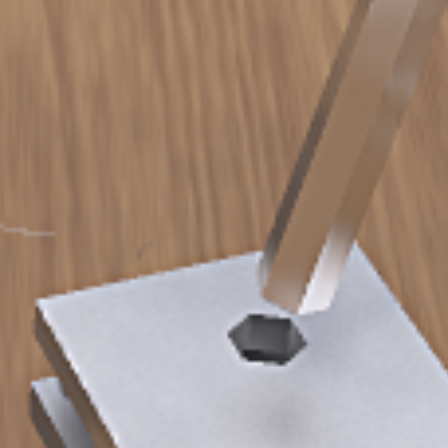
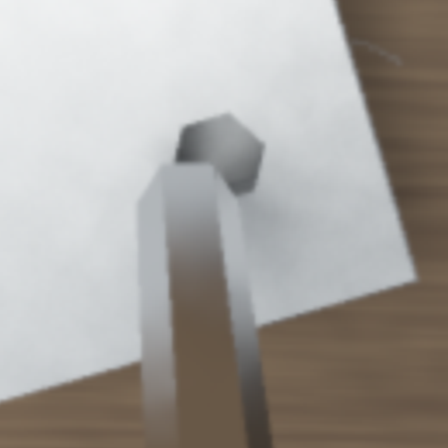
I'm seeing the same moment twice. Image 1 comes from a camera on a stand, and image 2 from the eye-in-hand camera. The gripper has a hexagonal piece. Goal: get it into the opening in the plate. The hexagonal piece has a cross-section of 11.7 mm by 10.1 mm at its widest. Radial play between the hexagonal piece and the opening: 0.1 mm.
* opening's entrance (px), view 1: (267, 339)
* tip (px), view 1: (290, 292)
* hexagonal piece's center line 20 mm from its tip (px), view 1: (333, 179)
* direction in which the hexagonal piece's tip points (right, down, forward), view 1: [-0.27, 0.83, 0.50]
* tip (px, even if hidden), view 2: (186, 201)
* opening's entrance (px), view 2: (218, 158)
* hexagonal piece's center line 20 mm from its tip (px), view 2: (195, 293)
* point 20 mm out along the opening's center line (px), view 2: (215, 204)
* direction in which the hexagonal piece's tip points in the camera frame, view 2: [-0.06, -0.48, 0.88]
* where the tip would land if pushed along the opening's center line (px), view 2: (189, 174)
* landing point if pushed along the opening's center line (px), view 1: (283, 355)

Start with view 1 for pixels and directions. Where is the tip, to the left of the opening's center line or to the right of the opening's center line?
right

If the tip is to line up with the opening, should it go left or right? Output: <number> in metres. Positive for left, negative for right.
0.0026

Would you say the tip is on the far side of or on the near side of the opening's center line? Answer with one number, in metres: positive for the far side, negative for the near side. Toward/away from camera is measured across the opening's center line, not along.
-0.0030

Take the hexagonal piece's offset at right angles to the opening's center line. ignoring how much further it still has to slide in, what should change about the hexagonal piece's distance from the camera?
make it farther

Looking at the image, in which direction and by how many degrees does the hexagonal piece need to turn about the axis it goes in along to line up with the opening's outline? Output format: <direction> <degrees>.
counterclockwise 17.4

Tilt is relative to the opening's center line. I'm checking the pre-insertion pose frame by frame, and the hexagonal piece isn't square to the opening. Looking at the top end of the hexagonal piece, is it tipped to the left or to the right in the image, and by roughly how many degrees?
To the right, about 11.8°

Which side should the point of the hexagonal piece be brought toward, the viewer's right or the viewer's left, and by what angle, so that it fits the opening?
The viewer's right, 11.8°

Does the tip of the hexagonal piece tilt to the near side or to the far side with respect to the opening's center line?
near side

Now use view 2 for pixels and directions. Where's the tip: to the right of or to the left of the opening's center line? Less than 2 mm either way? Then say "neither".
left

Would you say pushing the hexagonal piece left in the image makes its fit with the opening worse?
Yes

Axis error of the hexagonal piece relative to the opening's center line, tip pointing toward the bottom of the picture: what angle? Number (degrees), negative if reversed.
-12.9

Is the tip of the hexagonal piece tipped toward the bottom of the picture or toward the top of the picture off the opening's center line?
up
